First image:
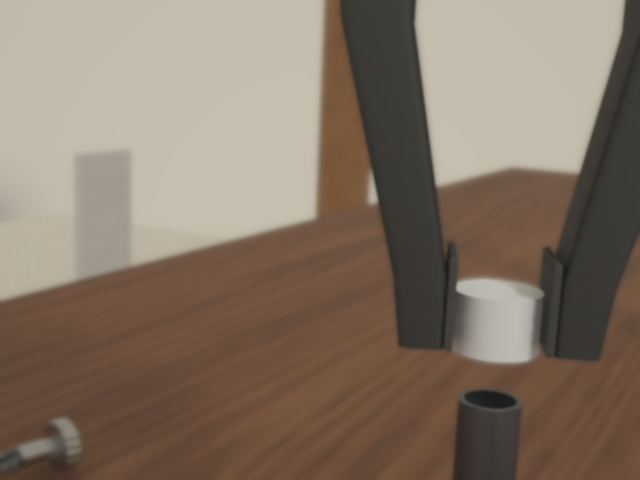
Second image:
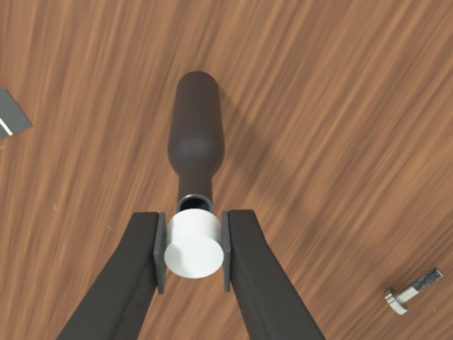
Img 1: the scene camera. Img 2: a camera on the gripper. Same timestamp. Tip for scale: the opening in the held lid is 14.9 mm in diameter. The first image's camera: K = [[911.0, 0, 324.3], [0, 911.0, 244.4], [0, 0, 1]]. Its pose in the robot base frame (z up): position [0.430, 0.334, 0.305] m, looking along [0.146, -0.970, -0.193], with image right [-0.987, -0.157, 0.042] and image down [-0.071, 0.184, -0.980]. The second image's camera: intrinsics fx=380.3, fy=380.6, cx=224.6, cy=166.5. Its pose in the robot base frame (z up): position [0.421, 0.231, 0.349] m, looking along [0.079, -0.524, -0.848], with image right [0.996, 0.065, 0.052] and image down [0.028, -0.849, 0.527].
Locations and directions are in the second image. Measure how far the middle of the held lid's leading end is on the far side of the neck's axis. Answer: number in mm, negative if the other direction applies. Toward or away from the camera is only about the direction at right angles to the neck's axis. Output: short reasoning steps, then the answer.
The second image: leading end at (194, 230), neck at (194, 209)
The first image: leading end at (493, 349), neck at (490, 399)
Let g be the gap along the axis, d the offset away from the second image's camera, and s the offset to the right in the second image
s ≈ 0.1 mm
In the second image it looks 7.1 mm out along the axis: 0.62 g + 0.79 d = 7.1
In the first image it looks 10.6 mm out along the axis: 0.94 g + 0.34 d - 0.02 s = 10.6
Solving: g = 11.2 mm, d = 0.2 mm
Answer: +0.2
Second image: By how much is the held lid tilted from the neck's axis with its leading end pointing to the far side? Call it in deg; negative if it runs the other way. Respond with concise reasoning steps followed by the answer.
If it were straight, the held lid would be seen about 41° from end-on
It's seen about 41° from end-on
Its rear end leans 41 - 41 = 0°
Answer: 0
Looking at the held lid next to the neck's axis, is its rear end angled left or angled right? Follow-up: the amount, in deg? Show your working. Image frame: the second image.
Leading end at (194, 230)
10 mm back along its center line: (194, 250)
If it were straight, that would be at (194, 250)
The difference has a component of 0.0 px left
At about 3.05 px/mm, that's 0.0 / 3.05 = 0.0 mm
Its rear end leans asin(0.0 / 10) = 0° that way
Answer: 0 degrees
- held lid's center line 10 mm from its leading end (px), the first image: (497, 304)
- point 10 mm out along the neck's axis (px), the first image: (493, 355)
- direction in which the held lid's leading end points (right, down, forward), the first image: [-0.04, 0.98, 0.20]
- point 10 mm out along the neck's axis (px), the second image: (194, 227)
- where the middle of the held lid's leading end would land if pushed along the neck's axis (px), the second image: (195, 210)
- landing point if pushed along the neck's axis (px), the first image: (489, 399)
